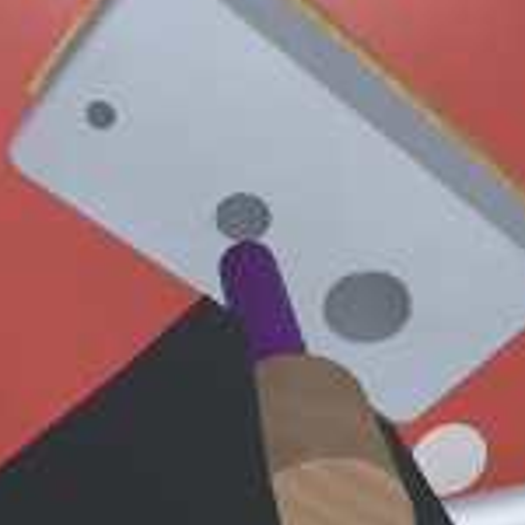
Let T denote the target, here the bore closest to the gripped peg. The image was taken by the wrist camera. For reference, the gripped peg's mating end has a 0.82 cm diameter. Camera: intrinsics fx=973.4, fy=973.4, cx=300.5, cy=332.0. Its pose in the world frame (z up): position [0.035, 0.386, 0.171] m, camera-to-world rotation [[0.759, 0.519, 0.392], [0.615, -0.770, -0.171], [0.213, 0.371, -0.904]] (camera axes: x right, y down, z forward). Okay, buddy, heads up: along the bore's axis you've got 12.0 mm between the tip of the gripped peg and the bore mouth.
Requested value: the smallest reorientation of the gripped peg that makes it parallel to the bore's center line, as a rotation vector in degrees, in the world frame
[11, -2, 0]

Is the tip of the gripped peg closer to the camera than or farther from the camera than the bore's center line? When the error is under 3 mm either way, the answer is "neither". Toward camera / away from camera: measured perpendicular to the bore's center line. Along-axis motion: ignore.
neither

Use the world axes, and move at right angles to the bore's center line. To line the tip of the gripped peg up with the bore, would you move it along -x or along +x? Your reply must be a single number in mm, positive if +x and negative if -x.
-1.3

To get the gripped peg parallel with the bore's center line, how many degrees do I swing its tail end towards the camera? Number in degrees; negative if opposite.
-8

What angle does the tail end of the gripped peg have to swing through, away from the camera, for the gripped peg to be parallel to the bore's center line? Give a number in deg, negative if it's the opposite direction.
8

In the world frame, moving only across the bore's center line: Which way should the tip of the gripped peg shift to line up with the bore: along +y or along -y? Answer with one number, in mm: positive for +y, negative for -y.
0.1

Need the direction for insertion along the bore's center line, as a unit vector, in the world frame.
[0.00, 0.29, -0.96]

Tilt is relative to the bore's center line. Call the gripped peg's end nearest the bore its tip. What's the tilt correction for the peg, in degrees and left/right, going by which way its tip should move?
8° right

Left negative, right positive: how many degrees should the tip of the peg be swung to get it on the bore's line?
8°

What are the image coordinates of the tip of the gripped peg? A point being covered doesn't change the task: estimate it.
(247, 265)

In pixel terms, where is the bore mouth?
(242, 218)

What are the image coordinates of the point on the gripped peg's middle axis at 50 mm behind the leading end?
(308, 480)

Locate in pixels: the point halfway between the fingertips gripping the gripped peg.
(281, 380)

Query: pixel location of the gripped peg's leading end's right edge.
(271, 265)

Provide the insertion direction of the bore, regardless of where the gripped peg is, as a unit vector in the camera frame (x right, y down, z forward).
[-0.02, -0.58, 0.81]

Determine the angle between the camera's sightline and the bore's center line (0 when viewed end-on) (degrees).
29°

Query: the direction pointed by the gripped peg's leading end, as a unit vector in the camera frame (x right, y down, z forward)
[-0.16, -0.47, 0.87]

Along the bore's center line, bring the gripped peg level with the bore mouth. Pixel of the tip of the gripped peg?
(248, 223)

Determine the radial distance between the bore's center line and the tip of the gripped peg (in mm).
1.3 mm
